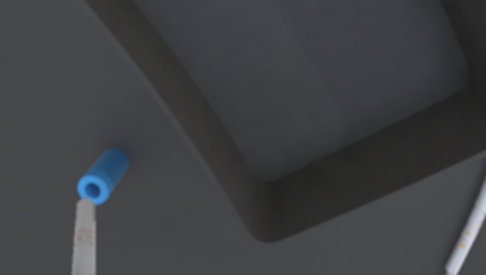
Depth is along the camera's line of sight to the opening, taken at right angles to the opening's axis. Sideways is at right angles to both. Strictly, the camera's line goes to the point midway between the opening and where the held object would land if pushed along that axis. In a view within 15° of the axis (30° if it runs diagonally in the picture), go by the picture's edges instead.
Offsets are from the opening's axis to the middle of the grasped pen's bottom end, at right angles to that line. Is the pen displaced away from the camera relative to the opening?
No
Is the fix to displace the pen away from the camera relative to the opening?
Yes
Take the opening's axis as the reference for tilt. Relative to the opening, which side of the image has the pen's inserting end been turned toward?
Left
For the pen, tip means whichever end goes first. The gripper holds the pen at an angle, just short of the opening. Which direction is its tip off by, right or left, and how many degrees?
Left, 13 degrees
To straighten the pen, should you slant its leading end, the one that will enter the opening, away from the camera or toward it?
toward
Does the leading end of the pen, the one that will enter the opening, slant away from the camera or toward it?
away
